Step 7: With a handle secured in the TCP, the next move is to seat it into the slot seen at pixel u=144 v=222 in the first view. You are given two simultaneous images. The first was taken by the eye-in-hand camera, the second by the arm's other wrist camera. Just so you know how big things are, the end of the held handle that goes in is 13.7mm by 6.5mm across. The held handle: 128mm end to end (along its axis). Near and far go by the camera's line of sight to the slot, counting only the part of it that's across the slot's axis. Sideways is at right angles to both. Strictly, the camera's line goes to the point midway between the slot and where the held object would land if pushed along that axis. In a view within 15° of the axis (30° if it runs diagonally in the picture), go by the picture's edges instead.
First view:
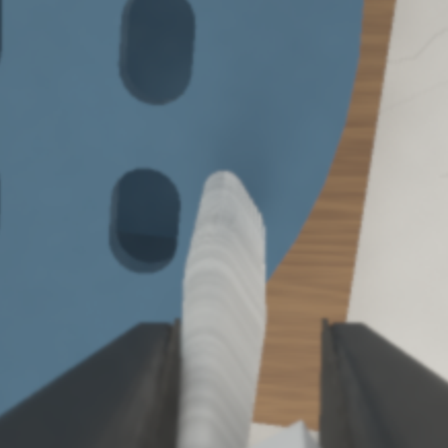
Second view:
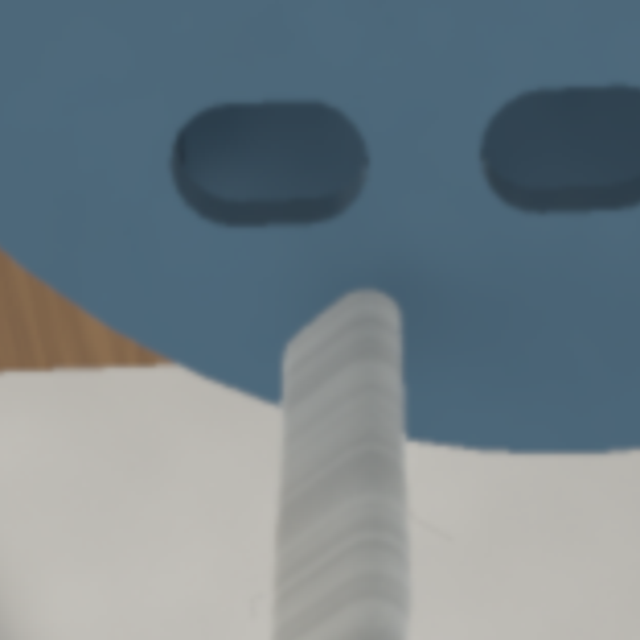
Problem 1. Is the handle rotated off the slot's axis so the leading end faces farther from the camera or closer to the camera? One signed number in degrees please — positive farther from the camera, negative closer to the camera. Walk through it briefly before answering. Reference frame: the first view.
Leading end at (234,202)
50 mm back along its center line: (226,293)
If it were straight, that would be at (201,297)
The difference has a component of 14.3 px closer to the camera
At about 7.33 px/mm, that's 14.3 / 7.33 = 2.0 mm
Its tail end leans asin(2.0 / 50) = 2° that way, so its leading end points farther from the camera
Answer: +2
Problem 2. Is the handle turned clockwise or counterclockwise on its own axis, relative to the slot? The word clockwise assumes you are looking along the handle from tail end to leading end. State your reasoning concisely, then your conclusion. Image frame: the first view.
Across its leading end, its midline runs from (225,207) to (244,196)
Matched to the slot, that would run from (223,200) to (245,203)
So it's rolled about 37° counterclockwise
Answer: counterclockwise
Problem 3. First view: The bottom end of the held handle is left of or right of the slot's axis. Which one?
right
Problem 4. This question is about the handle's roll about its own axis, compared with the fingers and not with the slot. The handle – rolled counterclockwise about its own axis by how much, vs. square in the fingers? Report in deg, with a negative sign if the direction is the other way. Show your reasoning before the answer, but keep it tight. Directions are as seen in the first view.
Across its leading end, its midline runs from (225,207) to (244,196)
Square in the fingers, that would run from (223,202) to (245,202)
So it's rolled about 31° counterclockwise
Answer: +31
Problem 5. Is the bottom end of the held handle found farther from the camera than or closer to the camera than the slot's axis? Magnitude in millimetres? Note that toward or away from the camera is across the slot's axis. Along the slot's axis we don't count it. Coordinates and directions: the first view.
closer, 11.8 mm
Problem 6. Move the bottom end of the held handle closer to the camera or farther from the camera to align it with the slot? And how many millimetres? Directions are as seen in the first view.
farther, 11.8 mm
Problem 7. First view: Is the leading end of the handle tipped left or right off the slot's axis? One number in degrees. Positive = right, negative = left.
-3
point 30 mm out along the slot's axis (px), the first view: (110,274)
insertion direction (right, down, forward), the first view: [0.06, -0.35, 0.93]
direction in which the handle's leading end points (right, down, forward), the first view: [0.00, -0.34, 0.94]
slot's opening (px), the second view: (269,165)
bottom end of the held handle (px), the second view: (341,320)
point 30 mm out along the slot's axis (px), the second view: (250,293)
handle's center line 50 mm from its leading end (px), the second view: (340,615)
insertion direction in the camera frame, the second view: [0.02, -0.60, 0.80]
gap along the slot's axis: 2.3 mm
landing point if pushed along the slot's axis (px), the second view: (342,311)
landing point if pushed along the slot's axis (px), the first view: (235,198)
